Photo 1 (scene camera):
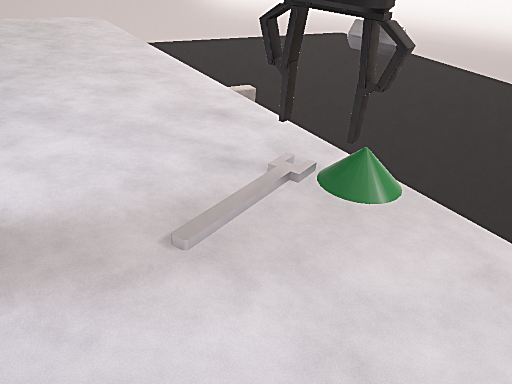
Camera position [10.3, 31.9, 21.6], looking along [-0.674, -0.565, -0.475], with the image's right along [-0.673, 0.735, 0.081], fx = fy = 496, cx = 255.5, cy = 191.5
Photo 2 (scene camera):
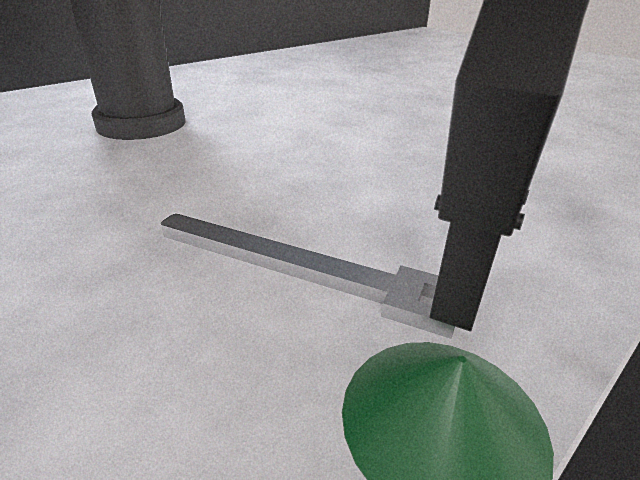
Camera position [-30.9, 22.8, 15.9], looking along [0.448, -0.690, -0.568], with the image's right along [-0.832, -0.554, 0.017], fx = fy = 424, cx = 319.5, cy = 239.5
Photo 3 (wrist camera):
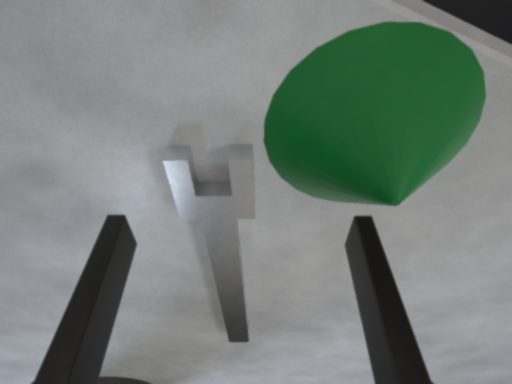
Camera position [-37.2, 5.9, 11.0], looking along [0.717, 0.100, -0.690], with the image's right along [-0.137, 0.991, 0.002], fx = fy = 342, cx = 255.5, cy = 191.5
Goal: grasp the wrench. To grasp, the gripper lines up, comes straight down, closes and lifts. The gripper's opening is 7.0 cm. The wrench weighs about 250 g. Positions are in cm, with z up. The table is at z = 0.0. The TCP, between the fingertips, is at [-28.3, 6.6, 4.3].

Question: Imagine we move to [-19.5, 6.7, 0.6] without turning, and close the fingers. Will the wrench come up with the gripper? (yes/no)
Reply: yes
